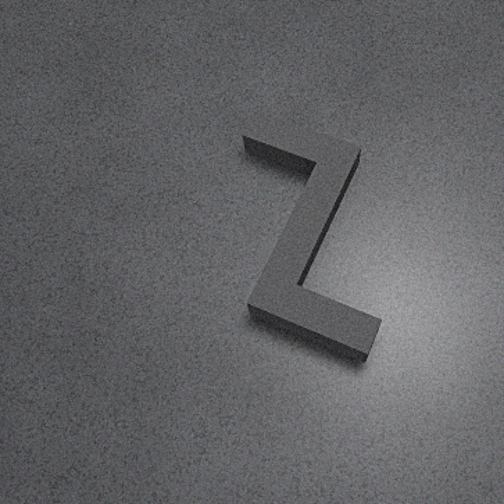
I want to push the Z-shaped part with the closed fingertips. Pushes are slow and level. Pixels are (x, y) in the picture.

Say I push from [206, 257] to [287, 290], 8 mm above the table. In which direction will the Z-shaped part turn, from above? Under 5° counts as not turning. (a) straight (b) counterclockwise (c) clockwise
b
